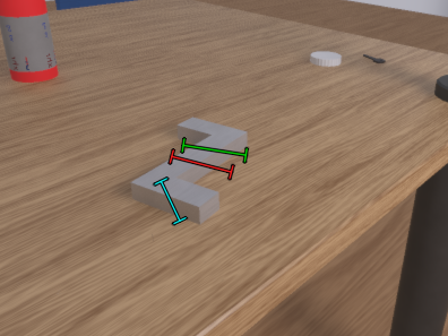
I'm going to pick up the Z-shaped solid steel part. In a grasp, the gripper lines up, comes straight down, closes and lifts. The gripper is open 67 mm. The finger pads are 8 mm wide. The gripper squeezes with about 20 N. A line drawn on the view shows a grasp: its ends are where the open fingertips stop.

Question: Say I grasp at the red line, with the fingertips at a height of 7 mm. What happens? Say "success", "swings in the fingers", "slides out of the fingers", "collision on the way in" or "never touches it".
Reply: success
